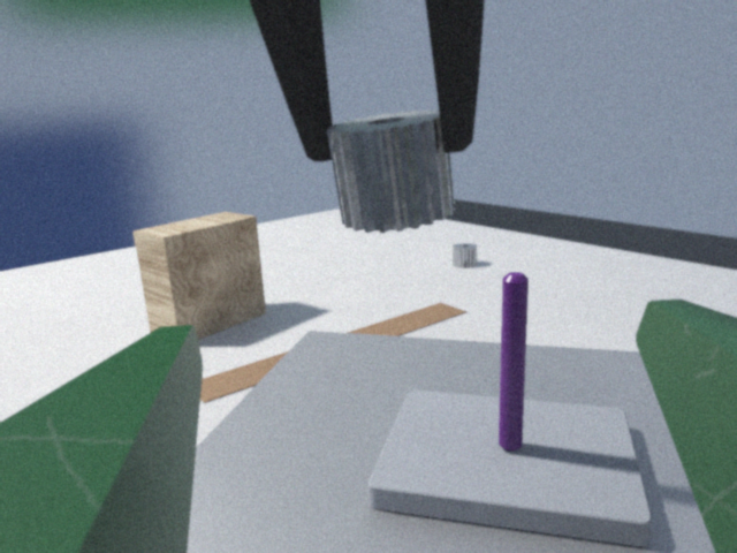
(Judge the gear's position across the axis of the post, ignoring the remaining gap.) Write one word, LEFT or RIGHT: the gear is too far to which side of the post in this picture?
LEFT
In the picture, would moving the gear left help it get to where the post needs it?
No
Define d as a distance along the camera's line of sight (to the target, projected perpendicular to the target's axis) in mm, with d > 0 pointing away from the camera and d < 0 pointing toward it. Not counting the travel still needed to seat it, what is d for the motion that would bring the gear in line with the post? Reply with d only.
27.5
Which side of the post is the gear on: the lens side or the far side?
the lens side
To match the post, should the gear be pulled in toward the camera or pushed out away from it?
Pushed out
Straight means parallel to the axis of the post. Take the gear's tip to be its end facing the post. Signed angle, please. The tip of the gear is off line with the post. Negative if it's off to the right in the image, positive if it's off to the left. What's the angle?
-5°
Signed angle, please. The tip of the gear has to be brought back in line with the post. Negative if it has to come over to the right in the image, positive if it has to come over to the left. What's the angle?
5°
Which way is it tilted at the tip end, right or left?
right
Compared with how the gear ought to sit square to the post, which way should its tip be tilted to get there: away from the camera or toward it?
Toward it
